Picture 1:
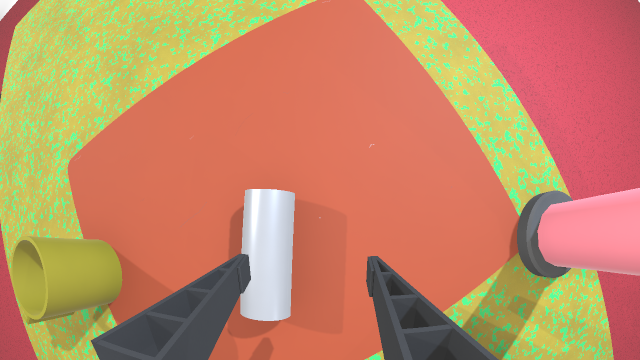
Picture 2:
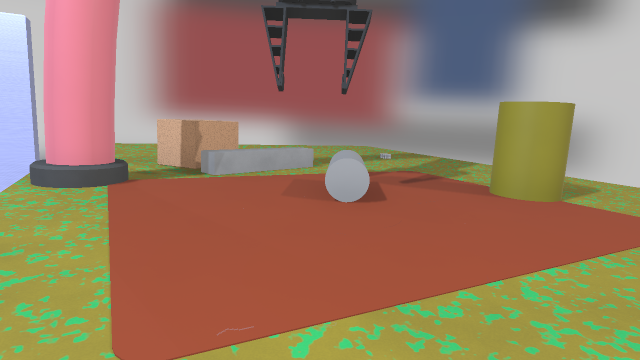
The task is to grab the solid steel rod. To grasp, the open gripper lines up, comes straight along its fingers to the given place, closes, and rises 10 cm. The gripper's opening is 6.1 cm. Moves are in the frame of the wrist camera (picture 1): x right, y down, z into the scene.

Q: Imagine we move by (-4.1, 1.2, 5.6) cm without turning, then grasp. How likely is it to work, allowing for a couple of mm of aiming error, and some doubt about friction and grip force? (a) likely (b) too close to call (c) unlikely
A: c

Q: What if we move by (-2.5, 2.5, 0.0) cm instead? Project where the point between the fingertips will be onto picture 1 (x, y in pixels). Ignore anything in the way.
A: (262, 310)

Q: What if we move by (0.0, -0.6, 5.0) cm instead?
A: (310, 238)
